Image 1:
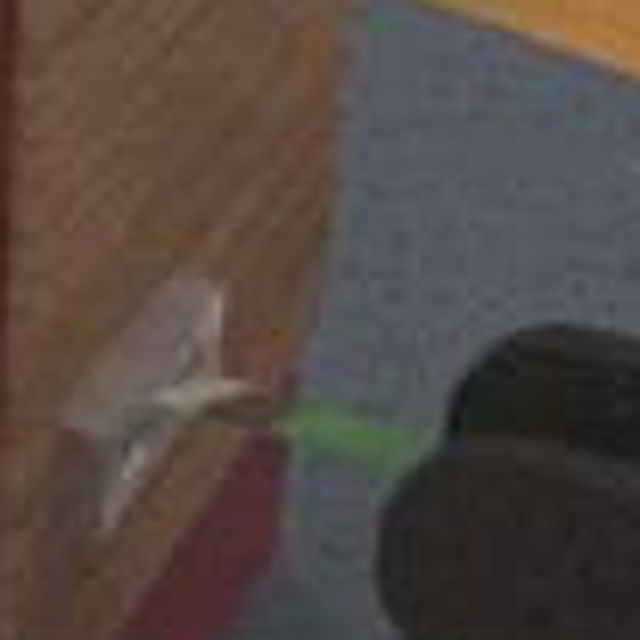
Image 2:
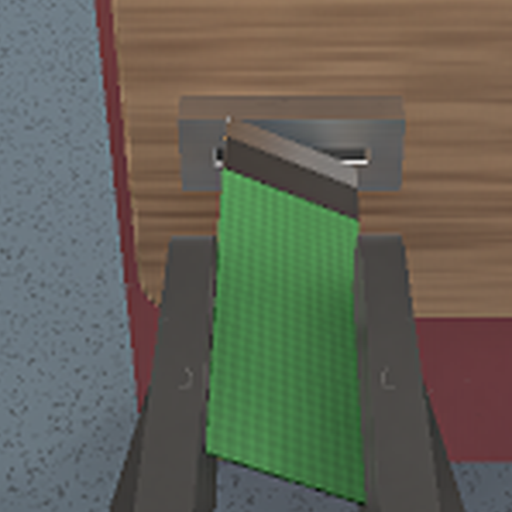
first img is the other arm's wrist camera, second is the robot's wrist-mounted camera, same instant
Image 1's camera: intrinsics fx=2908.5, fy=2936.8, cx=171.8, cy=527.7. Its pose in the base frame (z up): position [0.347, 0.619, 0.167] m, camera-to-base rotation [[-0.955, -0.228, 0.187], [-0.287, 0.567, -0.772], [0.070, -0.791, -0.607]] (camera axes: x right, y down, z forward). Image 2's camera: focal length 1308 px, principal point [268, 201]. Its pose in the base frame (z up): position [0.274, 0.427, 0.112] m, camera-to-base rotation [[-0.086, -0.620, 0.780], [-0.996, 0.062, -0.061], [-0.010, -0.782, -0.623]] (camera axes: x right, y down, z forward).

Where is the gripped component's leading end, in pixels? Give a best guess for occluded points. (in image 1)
[185, 387]
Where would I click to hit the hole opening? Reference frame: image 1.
[165, 410]
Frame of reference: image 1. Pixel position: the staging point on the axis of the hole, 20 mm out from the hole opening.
[378, 473]
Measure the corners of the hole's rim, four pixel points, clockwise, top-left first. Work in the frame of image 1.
[203, 350], [201, 368], [125, 472], [127, 455]
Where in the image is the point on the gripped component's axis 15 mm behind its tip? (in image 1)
[346, 434]
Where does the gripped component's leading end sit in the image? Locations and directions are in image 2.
[291, 143]
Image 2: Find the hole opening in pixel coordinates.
[291, 156]
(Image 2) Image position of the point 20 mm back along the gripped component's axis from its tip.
[291, 256]
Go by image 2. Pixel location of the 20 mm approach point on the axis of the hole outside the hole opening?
[292, 267]
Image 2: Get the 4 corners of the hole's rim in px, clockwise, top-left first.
[216, 150], [366, 149], [365, 162], [216, 162]
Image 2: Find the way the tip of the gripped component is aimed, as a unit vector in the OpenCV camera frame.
[0.01, -0.62, 0.78]
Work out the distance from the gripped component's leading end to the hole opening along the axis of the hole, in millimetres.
1.7
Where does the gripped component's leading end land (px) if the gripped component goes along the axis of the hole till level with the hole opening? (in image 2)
[291, 135]
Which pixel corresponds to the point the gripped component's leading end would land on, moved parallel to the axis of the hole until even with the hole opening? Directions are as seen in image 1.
[167, 381]
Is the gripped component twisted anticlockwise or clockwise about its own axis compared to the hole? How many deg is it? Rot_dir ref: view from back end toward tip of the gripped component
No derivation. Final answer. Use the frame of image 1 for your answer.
27 degrees clockwise
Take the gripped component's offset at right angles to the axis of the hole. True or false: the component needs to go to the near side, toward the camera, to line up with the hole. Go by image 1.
False
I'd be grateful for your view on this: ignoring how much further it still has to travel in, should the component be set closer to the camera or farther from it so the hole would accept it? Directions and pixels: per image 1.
farther
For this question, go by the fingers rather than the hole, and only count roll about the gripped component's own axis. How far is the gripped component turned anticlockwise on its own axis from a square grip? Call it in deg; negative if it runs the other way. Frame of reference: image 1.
-27
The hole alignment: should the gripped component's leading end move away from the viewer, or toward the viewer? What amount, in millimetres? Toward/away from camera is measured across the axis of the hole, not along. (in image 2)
3.0 mm away
